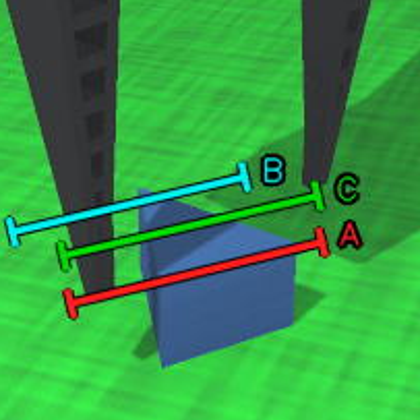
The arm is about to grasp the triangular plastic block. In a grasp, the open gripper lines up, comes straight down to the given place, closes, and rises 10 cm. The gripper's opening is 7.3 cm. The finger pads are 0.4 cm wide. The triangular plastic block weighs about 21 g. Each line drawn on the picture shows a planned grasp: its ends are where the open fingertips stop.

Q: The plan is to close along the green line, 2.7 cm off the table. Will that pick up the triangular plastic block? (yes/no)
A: no
